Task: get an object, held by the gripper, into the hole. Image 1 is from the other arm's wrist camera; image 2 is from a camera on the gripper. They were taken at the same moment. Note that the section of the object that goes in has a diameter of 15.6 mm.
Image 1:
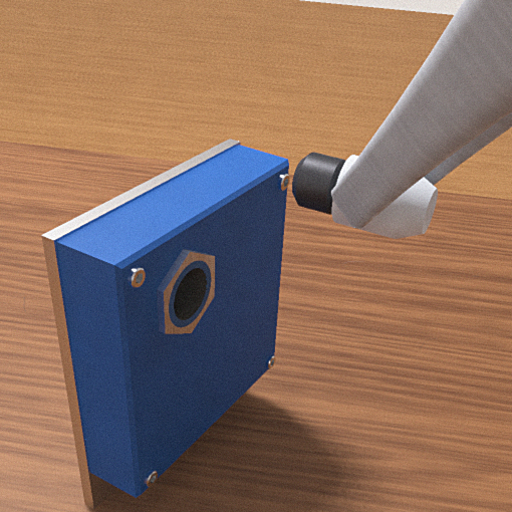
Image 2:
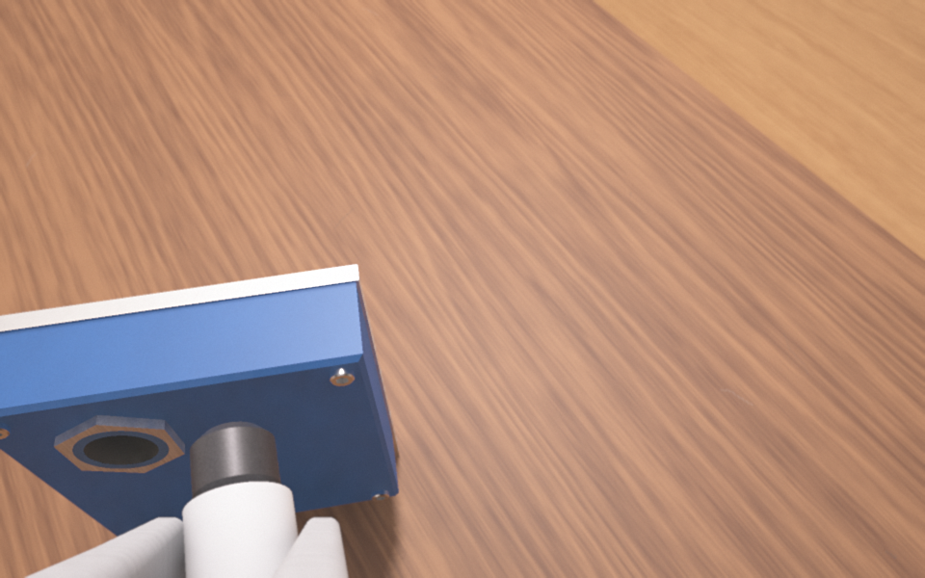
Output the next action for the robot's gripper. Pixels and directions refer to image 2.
Swing the object's tail end 5° left, pivoting on its tip. Move the object 21.4 mm left and 38.0 mm farther from the camera. Then guide it straight in.
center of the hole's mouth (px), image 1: [190, 294]
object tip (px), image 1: [299, 177]
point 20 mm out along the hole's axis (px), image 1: [248, 317]
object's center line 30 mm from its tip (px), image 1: [399, 203]
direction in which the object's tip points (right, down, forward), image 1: [-0.90, -0.32, 0.30]
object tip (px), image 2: [232, 435]
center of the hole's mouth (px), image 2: [121, 450]
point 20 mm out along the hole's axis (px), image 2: [112, 536]
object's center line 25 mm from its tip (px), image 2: [244, 565]
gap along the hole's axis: 14.8 mm
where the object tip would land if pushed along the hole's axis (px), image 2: [233, 368]
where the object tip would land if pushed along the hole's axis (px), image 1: [256, 164]
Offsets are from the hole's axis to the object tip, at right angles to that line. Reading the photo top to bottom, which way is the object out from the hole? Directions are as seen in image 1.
Toward the top
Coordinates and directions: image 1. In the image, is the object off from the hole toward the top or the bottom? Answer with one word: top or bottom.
top
